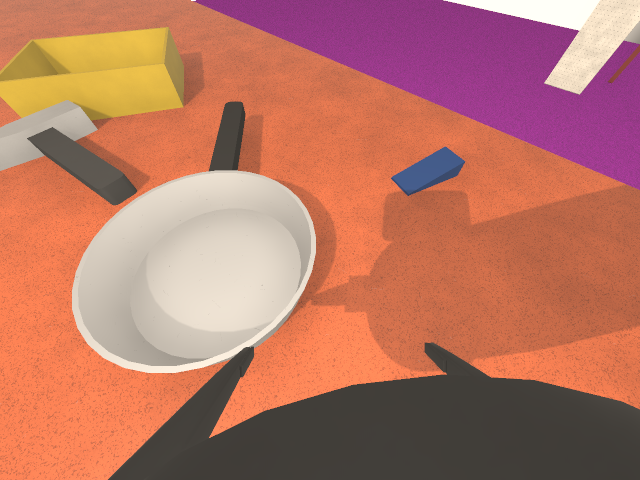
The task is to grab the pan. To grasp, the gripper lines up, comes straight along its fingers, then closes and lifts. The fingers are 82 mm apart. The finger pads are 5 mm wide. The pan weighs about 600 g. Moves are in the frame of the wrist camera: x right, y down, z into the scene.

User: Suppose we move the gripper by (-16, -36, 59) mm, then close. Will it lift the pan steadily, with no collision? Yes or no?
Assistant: No
